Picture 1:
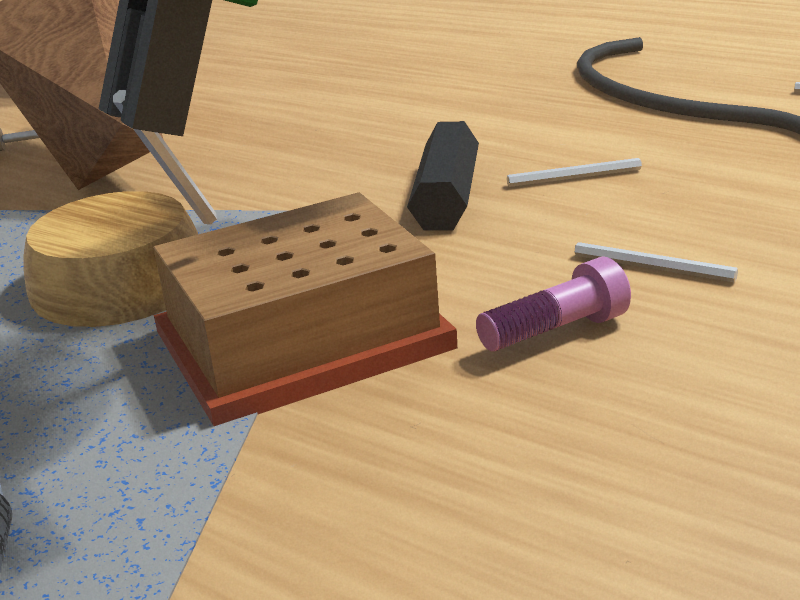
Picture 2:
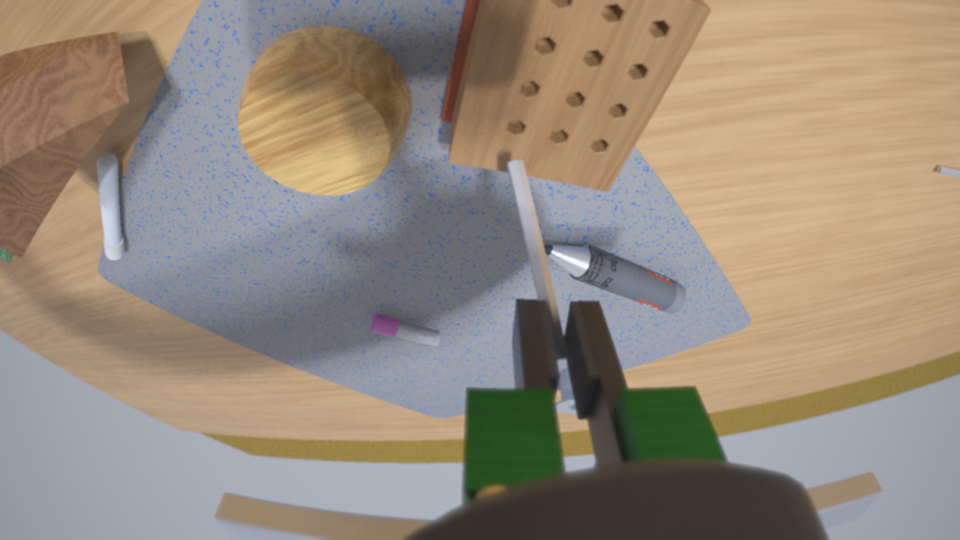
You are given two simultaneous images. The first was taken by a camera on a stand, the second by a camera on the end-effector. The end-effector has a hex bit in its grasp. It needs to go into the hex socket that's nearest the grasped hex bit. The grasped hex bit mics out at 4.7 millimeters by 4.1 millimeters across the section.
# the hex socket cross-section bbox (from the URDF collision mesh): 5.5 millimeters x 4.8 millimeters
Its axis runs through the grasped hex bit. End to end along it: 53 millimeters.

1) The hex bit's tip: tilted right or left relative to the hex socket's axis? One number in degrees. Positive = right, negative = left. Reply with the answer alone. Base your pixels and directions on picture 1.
+18
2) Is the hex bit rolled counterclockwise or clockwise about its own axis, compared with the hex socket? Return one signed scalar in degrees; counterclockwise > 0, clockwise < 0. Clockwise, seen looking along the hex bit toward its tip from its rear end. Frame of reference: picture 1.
+11
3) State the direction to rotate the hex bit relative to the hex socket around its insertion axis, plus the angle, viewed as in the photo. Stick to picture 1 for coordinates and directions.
clockwise, 11°
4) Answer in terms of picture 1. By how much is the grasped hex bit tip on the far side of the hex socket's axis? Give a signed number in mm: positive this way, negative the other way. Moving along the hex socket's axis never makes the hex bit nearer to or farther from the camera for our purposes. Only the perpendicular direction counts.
-0.5
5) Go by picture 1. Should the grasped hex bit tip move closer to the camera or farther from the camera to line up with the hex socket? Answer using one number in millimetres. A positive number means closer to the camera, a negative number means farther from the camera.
-0.5
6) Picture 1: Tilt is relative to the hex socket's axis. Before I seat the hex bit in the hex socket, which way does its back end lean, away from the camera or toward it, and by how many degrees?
Toward the camera, by 25 degrees.
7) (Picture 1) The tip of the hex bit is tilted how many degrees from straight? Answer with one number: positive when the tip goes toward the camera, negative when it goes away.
-25°
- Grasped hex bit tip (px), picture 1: (210, 218)
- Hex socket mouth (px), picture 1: (225, 251)
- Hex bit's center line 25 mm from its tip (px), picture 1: (171, 165)
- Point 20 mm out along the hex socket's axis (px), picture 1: (214, 188)
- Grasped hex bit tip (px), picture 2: (514, 162)
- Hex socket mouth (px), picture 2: (516, 128)
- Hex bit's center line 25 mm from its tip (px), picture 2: (536, 252)
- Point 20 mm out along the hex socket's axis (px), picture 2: (518, 177)
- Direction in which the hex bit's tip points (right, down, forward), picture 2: [-0.21, -0.97, 0.12]
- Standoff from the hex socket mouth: 11.3 mm
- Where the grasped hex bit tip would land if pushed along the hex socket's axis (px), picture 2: (513, 135)
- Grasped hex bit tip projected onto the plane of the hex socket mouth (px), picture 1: (216, 253)
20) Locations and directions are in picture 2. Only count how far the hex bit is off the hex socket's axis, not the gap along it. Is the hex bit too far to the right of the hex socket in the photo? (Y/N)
N
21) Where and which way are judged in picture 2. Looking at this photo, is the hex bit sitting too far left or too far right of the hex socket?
It's sitting too far left.
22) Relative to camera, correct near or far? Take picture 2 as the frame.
Near
